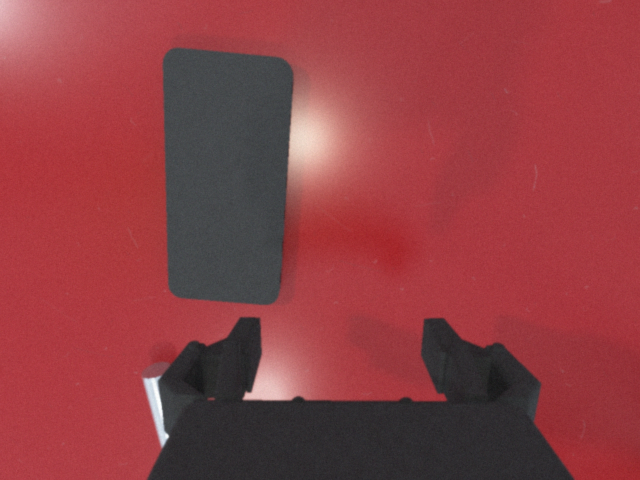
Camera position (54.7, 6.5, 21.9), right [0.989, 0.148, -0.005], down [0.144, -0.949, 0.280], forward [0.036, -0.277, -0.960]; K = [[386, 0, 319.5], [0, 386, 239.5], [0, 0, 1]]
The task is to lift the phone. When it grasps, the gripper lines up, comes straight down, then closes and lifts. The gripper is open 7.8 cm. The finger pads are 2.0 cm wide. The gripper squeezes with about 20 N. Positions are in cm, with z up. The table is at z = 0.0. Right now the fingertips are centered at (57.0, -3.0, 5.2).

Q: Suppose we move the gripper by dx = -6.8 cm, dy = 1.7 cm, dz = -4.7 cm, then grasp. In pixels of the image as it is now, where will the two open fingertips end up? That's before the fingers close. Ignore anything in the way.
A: (160, 252) and (293, 252)

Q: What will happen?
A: It's held firmly, and lifts cleanly.

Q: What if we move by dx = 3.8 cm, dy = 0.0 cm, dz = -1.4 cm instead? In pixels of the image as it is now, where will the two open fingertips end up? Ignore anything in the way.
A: (337, 331) and (486, 332)

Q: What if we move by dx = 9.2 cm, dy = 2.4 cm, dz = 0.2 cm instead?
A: (460, 319) and (626, 320)
